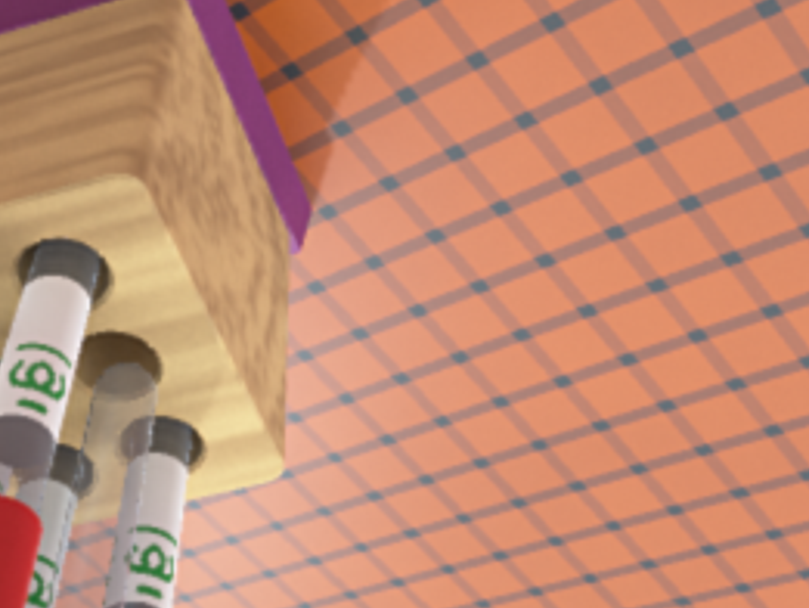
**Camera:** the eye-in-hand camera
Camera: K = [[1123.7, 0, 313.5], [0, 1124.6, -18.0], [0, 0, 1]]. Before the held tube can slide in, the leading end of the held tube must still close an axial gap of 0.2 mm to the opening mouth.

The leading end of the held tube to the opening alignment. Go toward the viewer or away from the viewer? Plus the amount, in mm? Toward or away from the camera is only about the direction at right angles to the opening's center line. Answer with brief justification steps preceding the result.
Tip at [129, 371], opening at [113, 367]
Gap along the axis ≈ 0.2 mm
Pushed straight in, it lands at [129, 370]
Its miss has a component of 1.1 px away from the viewer
Scale that way ≈ 5.35 px/mm
Offset = 1.1 / 5.35 = 0.2 mm
=> toward, 0.2 mm
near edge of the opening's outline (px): [120, 335]
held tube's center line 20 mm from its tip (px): [105, 501]
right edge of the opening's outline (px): [157, 374]
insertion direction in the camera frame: [0.00, -0.47, 0.88]
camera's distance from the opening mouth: 16.2 cm
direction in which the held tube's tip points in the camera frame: [0.00, -0.47, 0.88]
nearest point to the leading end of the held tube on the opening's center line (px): [113, 368]
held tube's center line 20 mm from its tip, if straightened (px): [105, 501]
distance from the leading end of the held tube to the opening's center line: 2.2 mm
